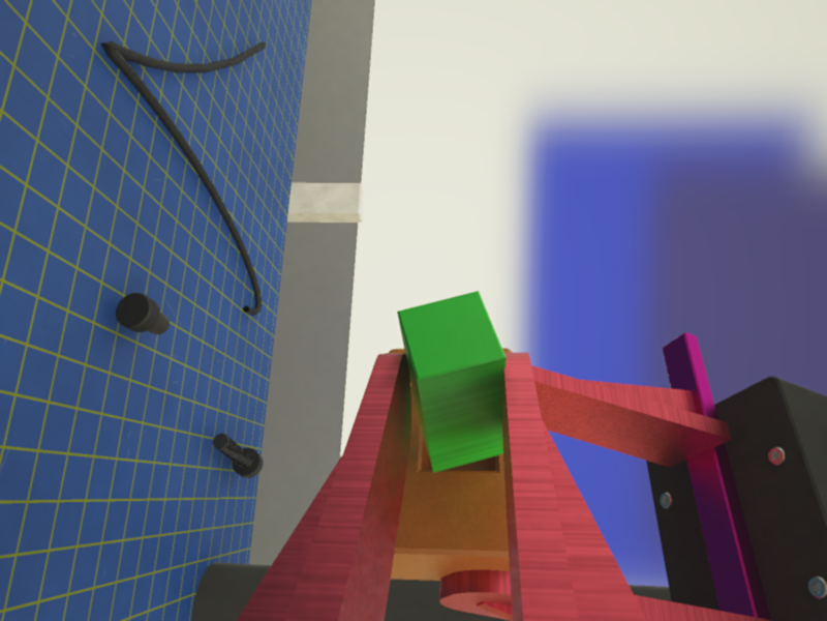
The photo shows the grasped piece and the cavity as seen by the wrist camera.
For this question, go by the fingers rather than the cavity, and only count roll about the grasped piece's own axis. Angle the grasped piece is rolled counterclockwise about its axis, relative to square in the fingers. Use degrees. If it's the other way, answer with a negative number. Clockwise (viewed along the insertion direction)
17
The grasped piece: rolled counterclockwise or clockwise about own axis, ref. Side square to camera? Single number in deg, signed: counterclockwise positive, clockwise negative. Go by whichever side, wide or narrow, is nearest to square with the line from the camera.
11
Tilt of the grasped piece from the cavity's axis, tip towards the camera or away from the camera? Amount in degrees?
1° towards
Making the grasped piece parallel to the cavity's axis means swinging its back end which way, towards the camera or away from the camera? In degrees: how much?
1° towards
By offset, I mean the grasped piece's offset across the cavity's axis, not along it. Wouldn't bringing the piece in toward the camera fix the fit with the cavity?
No
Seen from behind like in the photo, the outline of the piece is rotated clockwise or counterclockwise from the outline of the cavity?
counterclockwise
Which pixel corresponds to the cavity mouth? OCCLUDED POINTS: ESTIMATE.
(458, 434)
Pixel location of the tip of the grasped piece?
(458, 432)
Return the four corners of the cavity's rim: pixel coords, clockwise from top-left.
(424, 402), (494, 402), (496, 469), (420, 468)
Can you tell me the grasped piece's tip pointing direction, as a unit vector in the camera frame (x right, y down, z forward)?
[0.10, 0.62, 0.78]
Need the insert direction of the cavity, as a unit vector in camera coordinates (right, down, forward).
[0.10, 0.60, 0.79]
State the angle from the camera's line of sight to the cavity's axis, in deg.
26
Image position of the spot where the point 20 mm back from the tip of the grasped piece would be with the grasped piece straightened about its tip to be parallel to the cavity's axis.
(453, 384)
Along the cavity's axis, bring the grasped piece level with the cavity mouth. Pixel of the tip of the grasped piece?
(459, 443)
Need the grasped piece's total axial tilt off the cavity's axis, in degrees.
1
